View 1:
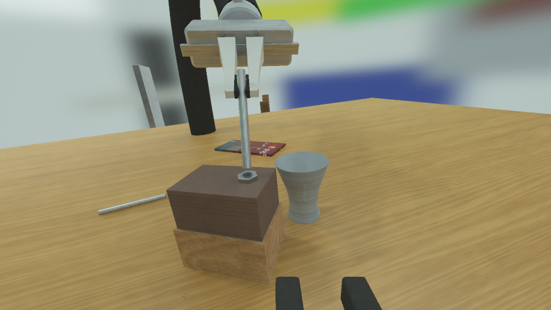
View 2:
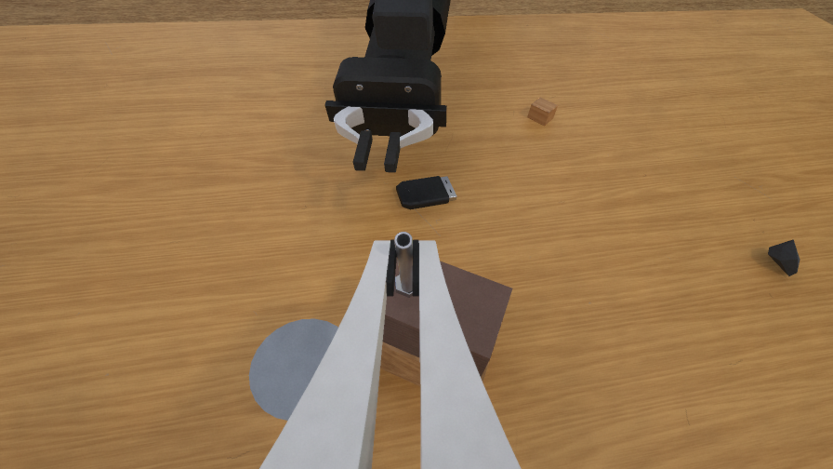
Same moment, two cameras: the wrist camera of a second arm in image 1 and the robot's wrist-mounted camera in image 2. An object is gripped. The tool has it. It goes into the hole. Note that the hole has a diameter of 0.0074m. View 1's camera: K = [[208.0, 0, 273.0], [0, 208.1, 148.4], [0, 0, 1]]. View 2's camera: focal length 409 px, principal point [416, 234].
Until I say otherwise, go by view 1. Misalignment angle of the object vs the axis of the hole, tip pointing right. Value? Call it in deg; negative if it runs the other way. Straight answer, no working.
-4
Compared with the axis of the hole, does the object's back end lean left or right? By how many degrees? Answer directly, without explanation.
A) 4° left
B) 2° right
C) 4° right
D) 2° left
C
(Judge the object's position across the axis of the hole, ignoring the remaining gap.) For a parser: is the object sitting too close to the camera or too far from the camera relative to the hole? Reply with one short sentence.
It is too far from the camera.
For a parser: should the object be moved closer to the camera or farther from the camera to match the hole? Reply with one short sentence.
It should be moved closer to the camera.
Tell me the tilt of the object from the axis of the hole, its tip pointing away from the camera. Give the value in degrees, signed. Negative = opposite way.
-19
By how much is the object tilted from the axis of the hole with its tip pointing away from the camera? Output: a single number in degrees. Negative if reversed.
-19
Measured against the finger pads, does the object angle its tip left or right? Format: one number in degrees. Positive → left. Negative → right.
0
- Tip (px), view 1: [247, 167]
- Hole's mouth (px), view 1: [247, 174]
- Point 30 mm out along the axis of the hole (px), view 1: [241, 134]
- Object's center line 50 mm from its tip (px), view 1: [242, 99]
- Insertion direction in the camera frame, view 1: [0.09, 0.94, 0.33]
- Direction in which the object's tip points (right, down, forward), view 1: [0.07, 1.00, -0.01]
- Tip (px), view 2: [407, 286]
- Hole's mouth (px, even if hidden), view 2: [407, 281]
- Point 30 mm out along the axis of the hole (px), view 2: [410, 247]
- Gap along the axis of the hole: 3 mm
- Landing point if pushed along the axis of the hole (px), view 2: [407, 289]
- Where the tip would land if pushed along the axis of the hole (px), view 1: [247, 171]
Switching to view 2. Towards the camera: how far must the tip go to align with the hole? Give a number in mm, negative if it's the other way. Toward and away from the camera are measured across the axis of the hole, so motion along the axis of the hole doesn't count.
-5
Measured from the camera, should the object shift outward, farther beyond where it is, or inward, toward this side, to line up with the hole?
Outward
